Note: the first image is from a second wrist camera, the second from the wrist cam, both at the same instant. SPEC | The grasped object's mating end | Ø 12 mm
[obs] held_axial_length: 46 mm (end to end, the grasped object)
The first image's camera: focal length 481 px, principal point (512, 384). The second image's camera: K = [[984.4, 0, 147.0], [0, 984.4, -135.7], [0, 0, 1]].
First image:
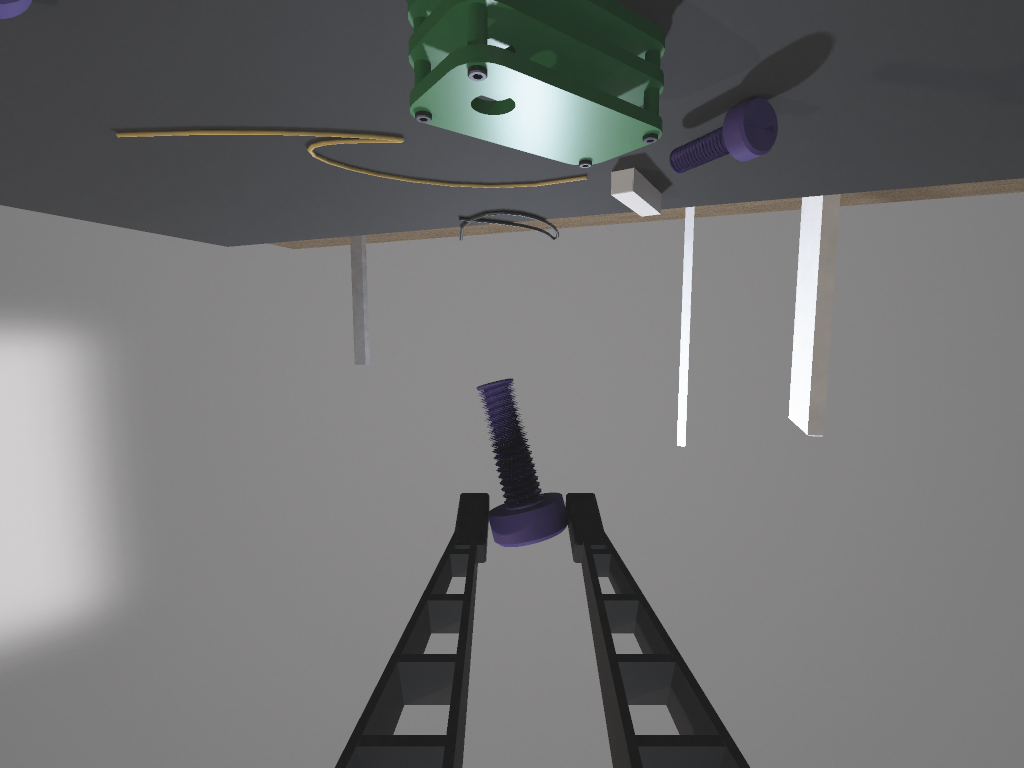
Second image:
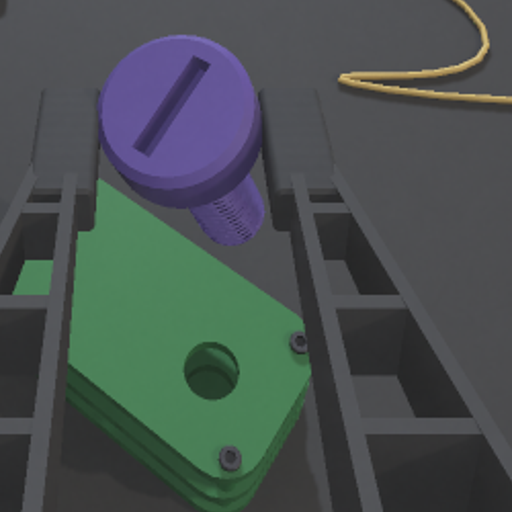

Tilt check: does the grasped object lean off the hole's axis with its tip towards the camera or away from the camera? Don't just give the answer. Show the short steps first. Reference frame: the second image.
Tip at (231, 212)
30 mm back along its center line: (196, 148)
If it were straight, that would be at (242, 116)
The difference has a component of 33.5 px towards the camera
At about 5.71 px/mm, that's 33.5 / 5.71 = 5.9 mm
Its rear end leans asin(5.9 / 30) = 11° that way, so its tip points away from the camera
=> away
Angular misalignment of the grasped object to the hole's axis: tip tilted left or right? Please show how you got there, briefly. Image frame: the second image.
Tip at (231, 212)
30 mm back along its center line: (196, 148)
If it were straight, that would be at (242, 116)
The difference has a component of 42.1 px left
At about 6.57 px/mm, that's 42.1 / 6.57 = 6.4 mm
Its rear end leans asin(6.4 / 30) = 12° that way, so its tip points right
=> right
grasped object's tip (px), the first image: (494, 382)
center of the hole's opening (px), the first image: (493, 105)
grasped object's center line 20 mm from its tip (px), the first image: (510, 447)
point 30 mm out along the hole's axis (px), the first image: (493, 212)
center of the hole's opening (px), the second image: (211, 370)
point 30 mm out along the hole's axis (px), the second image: (217, 316)
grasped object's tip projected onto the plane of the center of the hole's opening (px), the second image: (211, 384)
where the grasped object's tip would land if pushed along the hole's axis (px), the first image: (493, 99)
